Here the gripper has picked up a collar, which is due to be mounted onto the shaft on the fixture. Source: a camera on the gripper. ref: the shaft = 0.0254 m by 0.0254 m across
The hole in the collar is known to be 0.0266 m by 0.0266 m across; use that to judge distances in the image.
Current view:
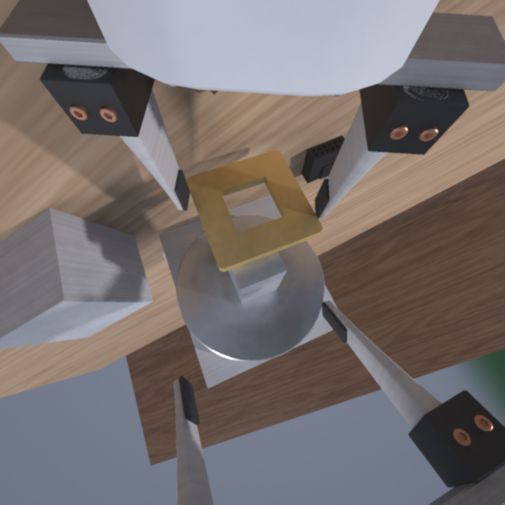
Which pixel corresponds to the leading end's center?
(251, 208)
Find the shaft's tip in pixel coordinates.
(254, 257)
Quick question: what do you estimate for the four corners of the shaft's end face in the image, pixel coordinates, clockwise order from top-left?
(222, 244), (266, 228), (287, 270), (240, 289)
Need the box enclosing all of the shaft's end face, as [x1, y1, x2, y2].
[222, 228, 287, 289]
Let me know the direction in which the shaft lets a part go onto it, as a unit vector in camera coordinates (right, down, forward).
[-0.02, 0.35, 0.94]
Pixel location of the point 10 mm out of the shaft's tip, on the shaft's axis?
(254, 250)
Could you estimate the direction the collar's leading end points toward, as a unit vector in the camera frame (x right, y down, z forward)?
[-0.02, 0.35, 0.94]
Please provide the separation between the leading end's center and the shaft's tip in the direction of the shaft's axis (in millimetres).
0.2
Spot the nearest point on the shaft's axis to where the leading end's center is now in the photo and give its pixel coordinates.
(254, 257)
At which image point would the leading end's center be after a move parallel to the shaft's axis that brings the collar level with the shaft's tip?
(251, 208)
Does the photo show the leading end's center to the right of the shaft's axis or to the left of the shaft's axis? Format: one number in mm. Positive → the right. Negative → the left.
-2.7
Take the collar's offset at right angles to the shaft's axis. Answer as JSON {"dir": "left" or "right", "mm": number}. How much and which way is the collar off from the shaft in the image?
{"dir": "left", "mm": 2.7}
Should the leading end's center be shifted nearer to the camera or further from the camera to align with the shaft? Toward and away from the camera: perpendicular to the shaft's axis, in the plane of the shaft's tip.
Nearer
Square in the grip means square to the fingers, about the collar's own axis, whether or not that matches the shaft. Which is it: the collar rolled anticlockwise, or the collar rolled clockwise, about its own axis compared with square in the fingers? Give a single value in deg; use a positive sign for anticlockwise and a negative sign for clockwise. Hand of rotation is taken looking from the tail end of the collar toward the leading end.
+25.5
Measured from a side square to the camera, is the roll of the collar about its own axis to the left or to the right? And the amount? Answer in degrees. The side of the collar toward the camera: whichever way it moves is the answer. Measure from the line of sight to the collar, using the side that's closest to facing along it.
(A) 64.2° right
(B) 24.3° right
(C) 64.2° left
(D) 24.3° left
B
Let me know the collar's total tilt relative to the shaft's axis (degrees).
0.0
